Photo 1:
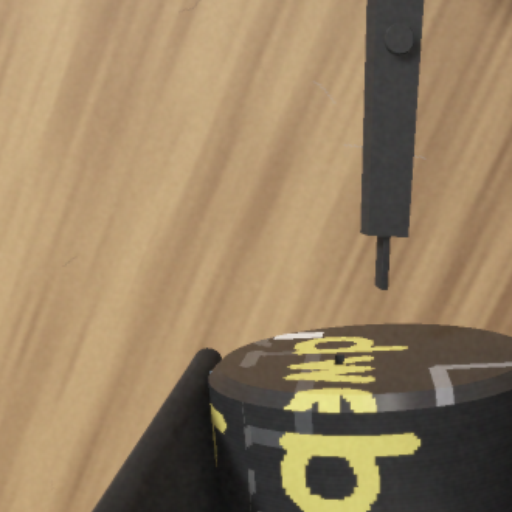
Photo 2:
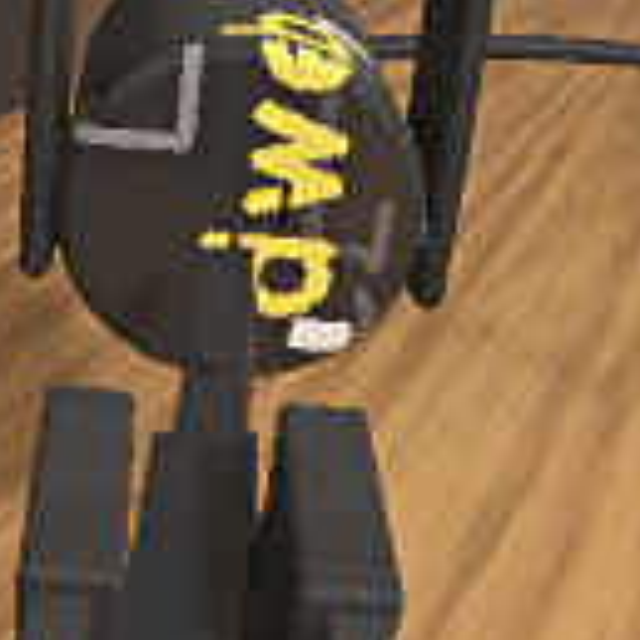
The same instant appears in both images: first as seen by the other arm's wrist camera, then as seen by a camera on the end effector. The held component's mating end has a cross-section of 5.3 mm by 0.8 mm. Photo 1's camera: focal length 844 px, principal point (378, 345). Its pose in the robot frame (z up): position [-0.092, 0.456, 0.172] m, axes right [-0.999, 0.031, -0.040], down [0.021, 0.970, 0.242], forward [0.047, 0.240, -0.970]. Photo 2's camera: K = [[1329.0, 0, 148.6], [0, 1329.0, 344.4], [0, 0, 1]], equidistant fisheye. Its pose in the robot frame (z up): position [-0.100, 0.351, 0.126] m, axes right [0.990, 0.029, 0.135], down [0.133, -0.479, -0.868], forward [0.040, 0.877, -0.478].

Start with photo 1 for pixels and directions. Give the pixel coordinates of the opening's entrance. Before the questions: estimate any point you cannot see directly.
(339, 359)

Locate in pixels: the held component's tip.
(381, 287)

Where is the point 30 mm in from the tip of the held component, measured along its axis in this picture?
(393, 25)

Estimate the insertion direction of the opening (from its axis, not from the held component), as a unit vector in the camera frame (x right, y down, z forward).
[0.04, 0.98, 0.21]

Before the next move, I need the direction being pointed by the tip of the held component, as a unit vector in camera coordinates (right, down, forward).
[-0.05, 0.98, 0.17]

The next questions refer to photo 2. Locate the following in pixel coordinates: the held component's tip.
(235, 245)

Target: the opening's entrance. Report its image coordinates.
(284, 204)

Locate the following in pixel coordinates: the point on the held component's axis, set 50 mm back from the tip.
(195, 579)

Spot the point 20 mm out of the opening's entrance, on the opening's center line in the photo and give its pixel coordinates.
(299, 292)

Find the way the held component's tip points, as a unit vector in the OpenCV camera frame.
[0.11, -0.53, 0.84]

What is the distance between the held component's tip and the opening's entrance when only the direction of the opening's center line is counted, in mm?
8.3 mm

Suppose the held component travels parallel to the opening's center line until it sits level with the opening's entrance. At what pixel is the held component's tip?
(233, 212)

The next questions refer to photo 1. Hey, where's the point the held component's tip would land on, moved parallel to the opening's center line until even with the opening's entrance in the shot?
(384, 355)

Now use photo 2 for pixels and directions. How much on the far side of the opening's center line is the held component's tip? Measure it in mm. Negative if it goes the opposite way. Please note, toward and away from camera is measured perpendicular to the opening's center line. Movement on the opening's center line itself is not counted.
+0.1

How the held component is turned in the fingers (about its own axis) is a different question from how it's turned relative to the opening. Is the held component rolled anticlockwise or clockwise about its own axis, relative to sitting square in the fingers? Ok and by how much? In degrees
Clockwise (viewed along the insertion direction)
anticlockwise, 8°

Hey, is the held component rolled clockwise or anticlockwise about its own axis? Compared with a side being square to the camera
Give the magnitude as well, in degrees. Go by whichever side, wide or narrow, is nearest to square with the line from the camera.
anticlockwise, 8°

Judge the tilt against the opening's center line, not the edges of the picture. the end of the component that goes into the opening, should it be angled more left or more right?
left

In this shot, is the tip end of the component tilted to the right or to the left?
It's tilted to the right.

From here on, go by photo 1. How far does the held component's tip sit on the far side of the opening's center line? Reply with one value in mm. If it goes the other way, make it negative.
+1.3
